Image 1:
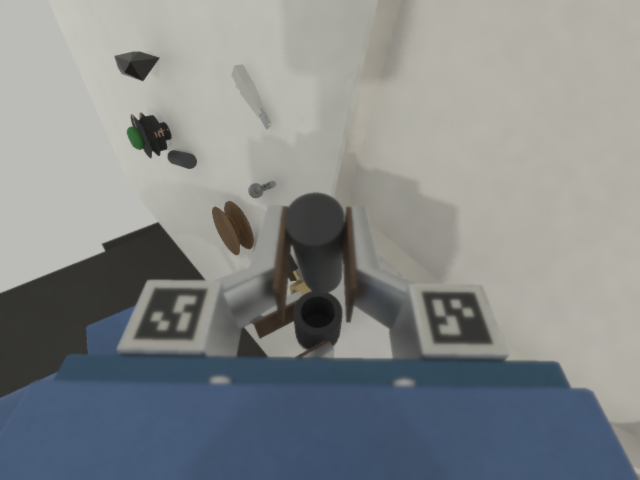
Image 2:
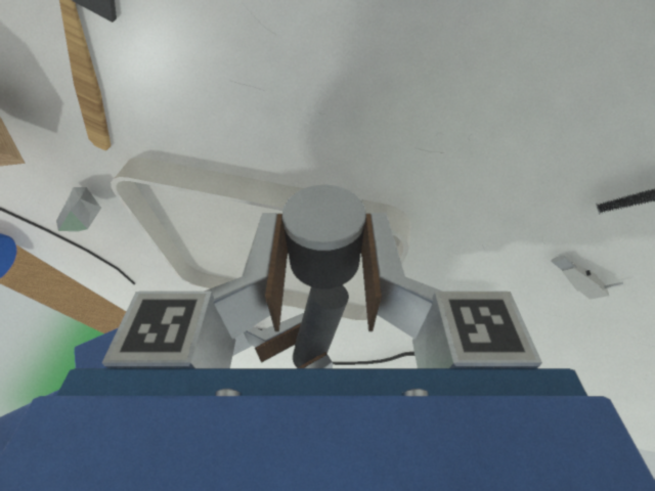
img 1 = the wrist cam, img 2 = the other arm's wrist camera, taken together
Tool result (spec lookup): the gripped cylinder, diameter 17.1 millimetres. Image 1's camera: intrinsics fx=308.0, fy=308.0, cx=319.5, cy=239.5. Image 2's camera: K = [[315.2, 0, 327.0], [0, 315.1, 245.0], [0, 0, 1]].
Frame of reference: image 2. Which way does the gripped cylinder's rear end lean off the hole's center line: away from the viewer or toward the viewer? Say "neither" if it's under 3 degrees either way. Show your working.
Tip at (329, 293)
50 mm back along its center line: (308, 356)
If it were straight, that would be at (329, 340)
The difference has a component of 17.4 px toward the viewer
At about 1.81 px/mm, that's 17.4 / 1.81 = 9.6 mm
Its rear end leans asin(9.6 / 50) = 11° that way, so its tip points away from the viewer
So: Toward
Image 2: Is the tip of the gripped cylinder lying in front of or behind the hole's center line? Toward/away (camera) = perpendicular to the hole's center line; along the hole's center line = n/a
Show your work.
Image 2: tip at (329, 293), hole at (324, 259)
Image 1: tip at (322, 274), hole at (317, 311)
Let g be the gap along the axis, d the offset away from image 2's camera, and s the offset to the right in image 2
s ≈ 1.9 mm
In image 2 it looks 14.4 mm out along the axis: 0.6 g - 0.8 d + 0.01 s = 14.4
In image 1 it looks 16.0 mm out along the axis: 0.46 g + 0.44 d + 0.77 s = 16.0
Solving: g = 28.4 mm, d = 3.3 mm
So: Behind
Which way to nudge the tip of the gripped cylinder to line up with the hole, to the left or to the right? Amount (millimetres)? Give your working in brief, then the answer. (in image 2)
Tip at (329, 293), hole at (324, 259)
Gap along the axis ≈ 28.1 mm
Pushed straight in, it lands at (330, 252)
Its miss has a component of 5.4 px to the right
Scale that way ≈ 2.79 px/mm
Offset = 5.4 / 2.79 = 1.9 mm
So: Left, 1.9 mm
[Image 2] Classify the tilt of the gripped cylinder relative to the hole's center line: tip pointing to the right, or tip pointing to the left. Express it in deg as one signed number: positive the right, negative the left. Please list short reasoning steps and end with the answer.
Tip at (329, 293)
50 mm back along its center line: (308, 356)
If it were straight, that would be at (329, 340)
The difference has a component of 20.1 px to the left
At about 1.85 px/mm, that's 20.1 / 1.85 = 10.9 mm
Its rear end leans asin(10.9 / 50) = 13° that way, so its tip points to the right
So: 13
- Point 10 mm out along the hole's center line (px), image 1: (318, 301)
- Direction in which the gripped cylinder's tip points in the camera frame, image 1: [0.05, 0.41, 0.91]
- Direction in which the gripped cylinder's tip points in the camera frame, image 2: [0.22, -0.76, -0.61]
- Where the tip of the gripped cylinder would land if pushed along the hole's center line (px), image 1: (321, 305)
